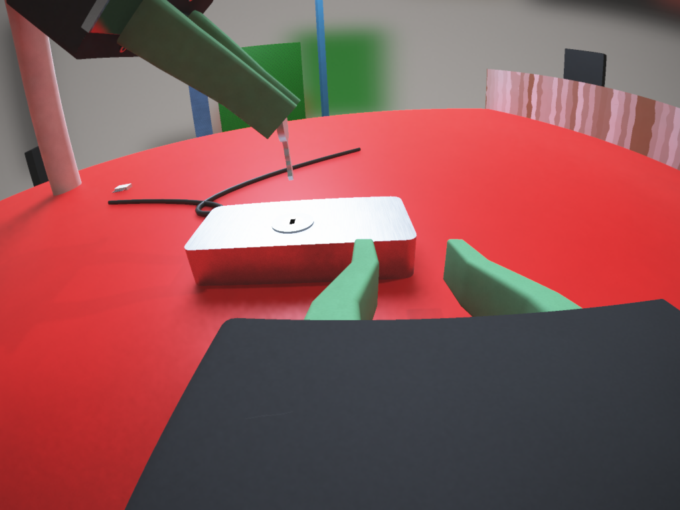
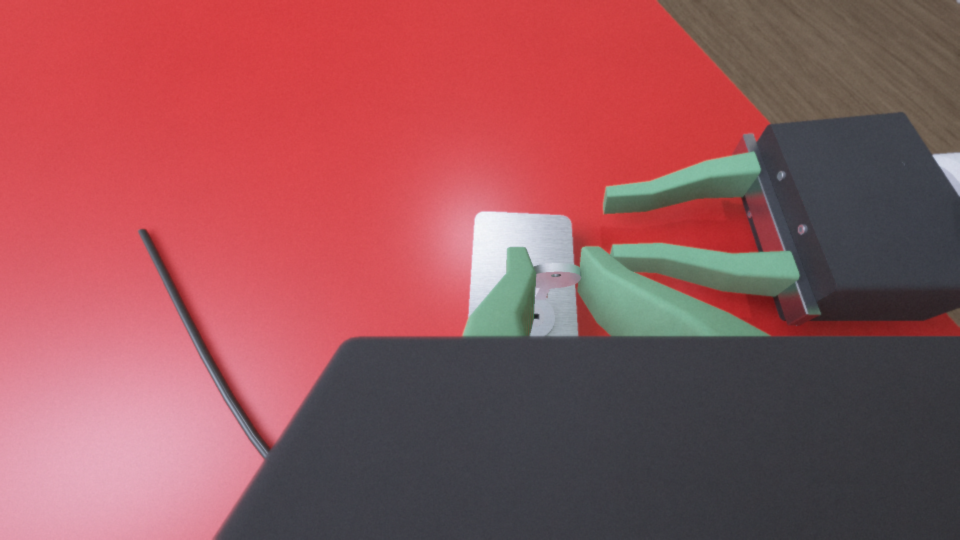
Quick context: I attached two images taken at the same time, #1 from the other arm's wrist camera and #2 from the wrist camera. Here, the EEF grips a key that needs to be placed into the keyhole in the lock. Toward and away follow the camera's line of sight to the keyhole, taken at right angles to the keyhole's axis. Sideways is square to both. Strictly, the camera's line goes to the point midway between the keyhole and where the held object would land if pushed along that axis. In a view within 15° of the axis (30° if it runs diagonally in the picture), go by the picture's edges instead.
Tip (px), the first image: [291, 179]
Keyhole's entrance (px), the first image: [292, 221]
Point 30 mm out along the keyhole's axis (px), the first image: [286, 170]
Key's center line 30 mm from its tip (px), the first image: [282, 124]
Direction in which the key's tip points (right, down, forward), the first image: [0.10, 0.85, 0.52]
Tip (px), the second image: [540, 297]
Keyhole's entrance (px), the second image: [532, 316]
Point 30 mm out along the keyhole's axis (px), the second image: [541, 298]
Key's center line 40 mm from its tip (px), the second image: [556, 270]
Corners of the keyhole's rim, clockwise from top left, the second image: [526, 313], [539, 313], [539, 319], [526, 318]
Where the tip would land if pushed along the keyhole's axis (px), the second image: [533, 312]
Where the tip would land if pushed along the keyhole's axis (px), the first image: [296, 221]
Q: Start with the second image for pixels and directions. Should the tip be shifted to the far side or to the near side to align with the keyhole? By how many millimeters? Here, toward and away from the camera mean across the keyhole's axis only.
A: Near side, 2 mm
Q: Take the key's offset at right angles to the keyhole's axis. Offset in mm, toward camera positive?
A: -2 mm
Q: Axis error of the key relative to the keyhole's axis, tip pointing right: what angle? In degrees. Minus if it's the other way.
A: -2
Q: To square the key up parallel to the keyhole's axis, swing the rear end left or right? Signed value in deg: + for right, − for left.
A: -2
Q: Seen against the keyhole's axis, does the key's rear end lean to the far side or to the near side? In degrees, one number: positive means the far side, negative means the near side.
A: -3
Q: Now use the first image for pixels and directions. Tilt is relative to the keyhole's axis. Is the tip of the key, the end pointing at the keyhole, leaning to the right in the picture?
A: Yes
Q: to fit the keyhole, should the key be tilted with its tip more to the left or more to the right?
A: left
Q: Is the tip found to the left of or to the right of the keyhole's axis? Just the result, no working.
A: Right
